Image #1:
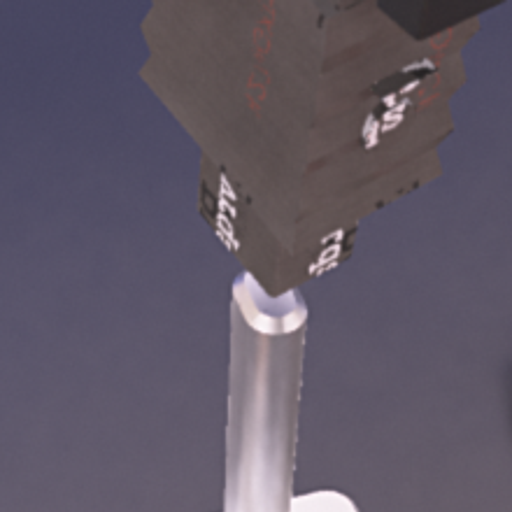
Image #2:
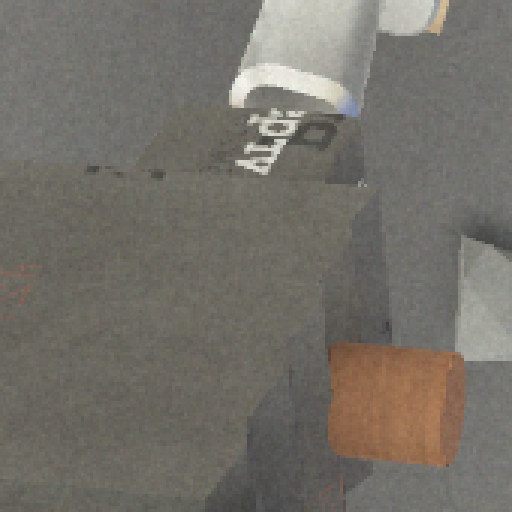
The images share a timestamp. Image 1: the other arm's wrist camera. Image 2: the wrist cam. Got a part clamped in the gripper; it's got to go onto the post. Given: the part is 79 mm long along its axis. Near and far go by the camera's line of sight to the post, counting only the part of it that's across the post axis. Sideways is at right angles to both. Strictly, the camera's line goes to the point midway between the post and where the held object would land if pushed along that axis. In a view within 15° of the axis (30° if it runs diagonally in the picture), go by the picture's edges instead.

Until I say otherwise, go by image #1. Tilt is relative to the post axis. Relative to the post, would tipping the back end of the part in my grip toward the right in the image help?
No
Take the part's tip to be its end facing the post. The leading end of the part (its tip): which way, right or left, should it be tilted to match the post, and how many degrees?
Right, 3°
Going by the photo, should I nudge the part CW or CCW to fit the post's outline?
Nudge it 17° CW.
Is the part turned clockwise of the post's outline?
No.
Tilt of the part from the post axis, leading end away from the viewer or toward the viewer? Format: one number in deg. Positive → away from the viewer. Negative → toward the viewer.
9
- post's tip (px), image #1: [270, 291]
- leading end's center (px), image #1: [273, 232]
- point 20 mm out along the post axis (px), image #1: [277, 163]
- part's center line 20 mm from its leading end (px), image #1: [290, 115]
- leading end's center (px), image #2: [276, 171]
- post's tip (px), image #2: [292, 115]
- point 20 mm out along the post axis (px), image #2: [256, 239]
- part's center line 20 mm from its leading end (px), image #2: [194, 299]
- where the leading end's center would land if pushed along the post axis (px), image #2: [292, 116]
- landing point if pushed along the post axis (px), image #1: [270, 291]
